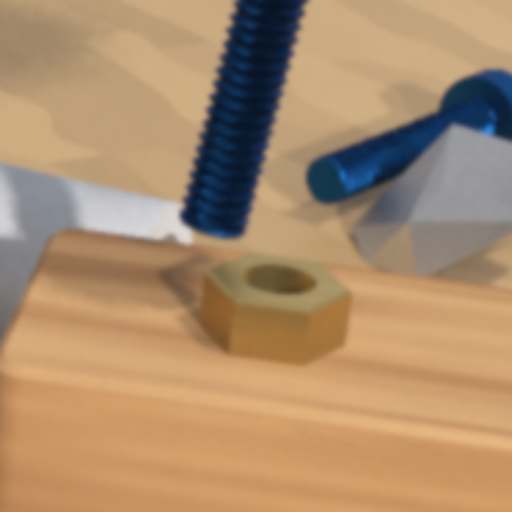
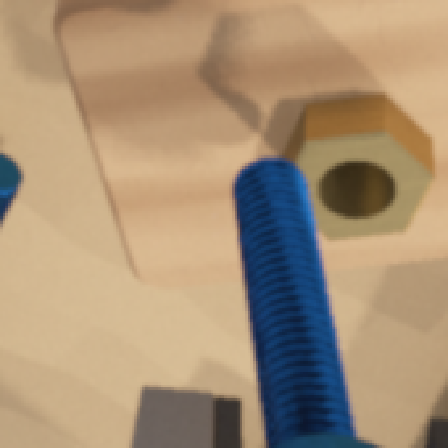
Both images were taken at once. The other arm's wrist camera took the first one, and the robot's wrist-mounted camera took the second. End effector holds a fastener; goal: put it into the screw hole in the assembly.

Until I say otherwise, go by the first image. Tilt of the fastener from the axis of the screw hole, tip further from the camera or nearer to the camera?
Nearer

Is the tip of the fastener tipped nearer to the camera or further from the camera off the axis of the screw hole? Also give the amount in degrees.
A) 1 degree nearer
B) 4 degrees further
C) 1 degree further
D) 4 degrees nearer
D

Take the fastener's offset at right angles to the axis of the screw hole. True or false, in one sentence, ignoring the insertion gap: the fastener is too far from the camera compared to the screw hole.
True, it is too far from the camera.

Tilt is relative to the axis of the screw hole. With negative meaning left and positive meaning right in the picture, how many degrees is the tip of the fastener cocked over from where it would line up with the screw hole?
-8°

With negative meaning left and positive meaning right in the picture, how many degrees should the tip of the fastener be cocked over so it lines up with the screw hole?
8°

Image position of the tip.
(211, 226)

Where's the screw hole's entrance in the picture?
(279, 279)

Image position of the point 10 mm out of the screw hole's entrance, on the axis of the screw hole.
(290, 193)

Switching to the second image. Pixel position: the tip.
(268, 186)

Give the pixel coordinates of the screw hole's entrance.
(357, 190)

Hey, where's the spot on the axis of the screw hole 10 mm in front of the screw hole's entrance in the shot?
(358, 256)

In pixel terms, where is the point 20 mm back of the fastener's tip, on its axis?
(289, 310)

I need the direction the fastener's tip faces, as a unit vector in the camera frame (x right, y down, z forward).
[-0.01, -0.52, 0.85]

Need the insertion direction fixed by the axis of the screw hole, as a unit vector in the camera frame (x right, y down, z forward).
[0.10, -0.60, 0.79]

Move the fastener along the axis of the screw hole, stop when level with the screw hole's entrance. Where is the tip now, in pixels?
(269, 166)

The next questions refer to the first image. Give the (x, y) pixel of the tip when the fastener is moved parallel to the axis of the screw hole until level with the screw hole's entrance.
(208, 252)
